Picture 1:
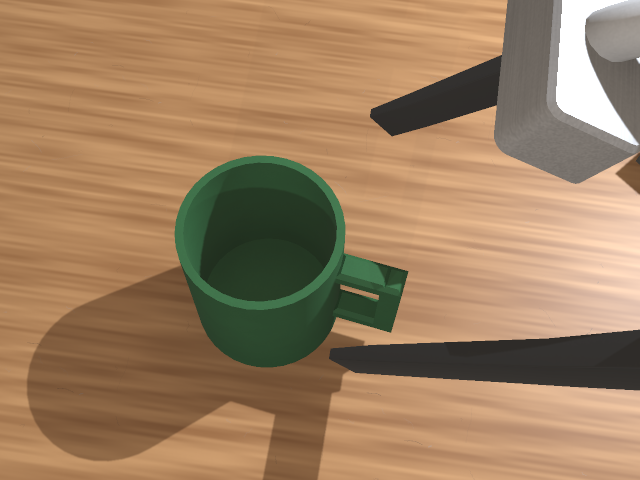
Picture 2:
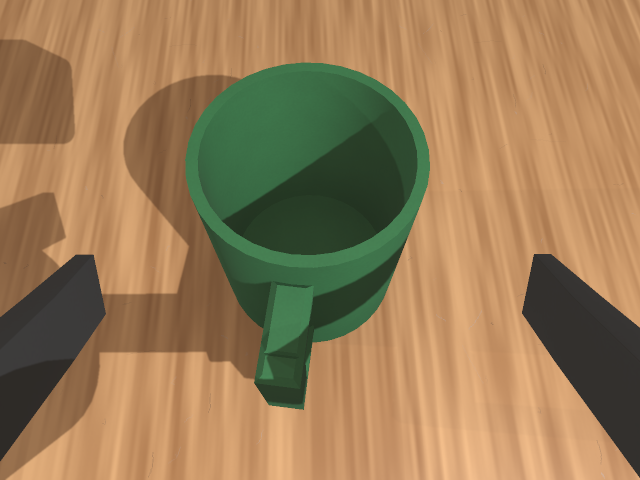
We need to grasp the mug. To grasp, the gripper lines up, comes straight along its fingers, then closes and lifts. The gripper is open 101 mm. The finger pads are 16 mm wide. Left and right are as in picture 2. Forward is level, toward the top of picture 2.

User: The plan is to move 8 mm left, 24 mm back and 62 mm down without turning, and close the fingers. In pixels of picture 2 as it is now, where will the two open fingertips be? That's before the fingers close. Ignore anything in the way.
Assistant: (136, 420) and (445, 418)

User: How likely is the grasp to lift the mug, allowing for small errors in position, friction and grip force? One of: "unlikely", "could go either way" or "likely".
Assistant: unlikely

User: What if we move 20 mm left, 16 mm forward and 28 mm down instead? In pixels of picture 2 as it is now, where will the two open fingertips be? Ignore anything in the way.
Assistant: (77, 266) and (414, 265)
